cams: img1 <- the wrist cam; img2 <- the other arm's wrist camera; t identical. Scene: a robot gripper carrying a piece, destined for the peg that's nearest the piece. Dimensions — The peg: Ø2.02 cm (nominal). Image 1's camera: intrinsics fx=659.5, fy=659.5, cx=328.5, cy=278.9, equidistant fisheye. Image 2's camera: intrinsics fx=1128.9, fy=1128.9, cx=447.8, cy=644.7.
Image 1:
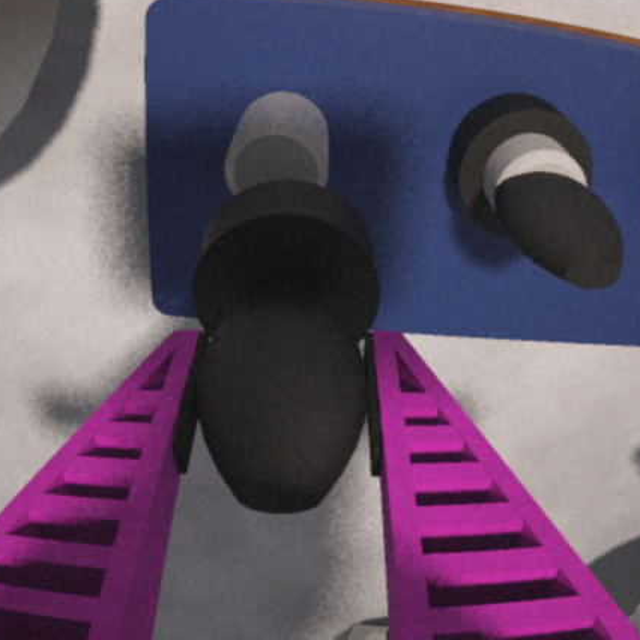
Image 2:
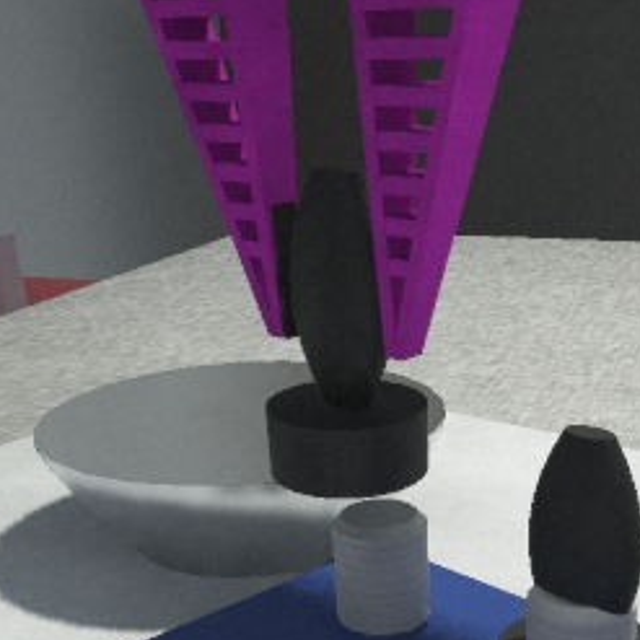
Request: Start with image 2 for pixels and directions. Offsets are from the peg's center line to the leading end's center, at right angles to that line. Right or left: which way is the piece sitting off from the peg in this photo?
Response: left

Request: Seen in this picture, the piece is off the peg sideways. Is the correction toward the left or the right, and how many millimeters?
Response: Toward the right, 5.4 mm

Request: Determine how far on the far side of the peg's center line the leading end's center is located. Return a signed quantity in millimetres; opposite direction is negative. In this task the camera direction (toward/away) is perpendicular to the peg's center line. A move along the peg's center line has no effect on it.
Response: -9.6

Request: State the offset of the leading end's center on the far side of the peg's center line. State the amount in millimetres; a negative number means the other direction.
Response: -9.6

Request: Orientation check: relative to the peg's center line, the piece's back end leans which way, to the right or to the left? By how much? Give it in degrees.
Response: 1° right

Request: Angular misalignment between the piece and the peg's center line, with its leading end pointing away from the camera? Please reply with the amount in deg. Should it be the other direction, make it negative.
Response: 1

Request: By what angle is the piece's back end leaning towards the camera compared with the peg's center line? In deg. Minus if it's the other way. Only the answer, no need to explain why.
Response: 1
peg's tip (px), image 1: [275, 174]
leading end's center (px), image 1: [287, 257]
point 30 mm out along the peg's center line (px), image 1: [262, 250]
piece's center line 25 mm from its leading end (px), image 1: [284, 342]
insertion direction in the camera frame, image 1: [-0.01, -0.52, 0.85]
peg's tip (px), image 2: [379, 512]
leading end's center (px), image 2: [350, 469]
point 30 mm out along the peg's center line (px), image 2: [372, 371]
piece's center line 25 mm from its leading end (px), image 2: [344, 342]
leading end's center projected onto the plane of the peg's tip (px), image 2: [353, 531]
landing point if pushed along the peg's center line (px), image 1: [290, 224]
